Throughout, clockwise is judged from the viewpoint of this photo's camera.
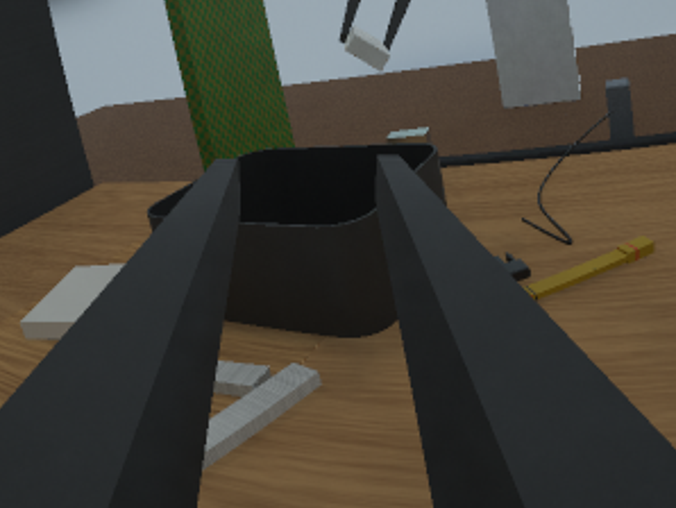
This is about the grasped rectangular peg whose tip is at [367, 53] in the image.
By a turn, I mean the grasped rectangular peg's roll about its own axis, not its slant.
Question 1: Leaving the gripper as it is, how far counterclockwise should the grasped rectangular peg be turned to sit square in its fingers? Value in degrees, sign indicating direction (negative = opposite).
12
